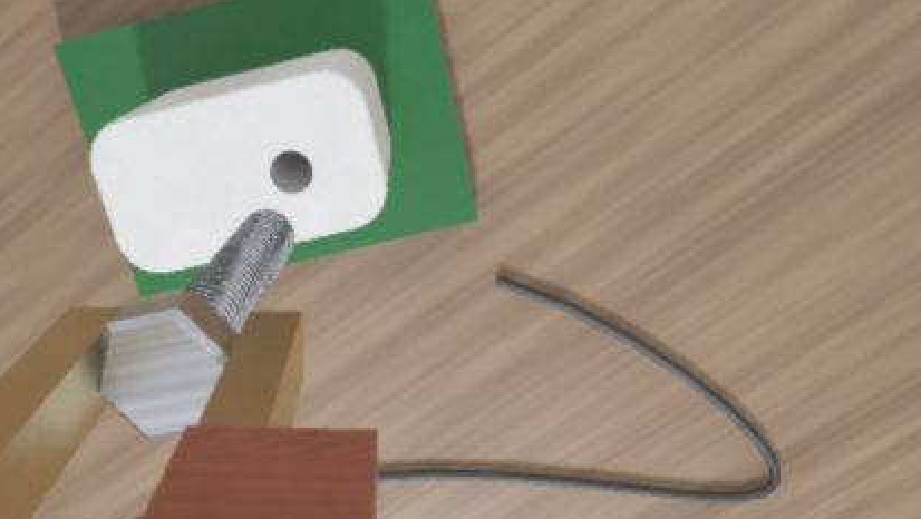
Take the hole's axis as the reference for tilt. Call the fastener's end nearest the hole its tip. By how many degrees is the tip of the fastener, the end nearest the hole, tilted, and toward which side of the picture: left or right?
4° to the right
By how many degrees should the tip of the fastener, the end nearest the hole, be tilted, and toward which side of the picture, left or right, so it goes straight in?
4° to the left
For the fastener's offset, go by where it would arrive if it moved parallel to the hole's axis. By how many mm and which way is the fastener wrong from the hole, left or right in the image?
2 mm right
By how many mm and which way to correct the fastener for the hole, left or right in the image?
2 mm left
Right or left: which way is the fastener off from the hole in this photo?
It's off to the right.
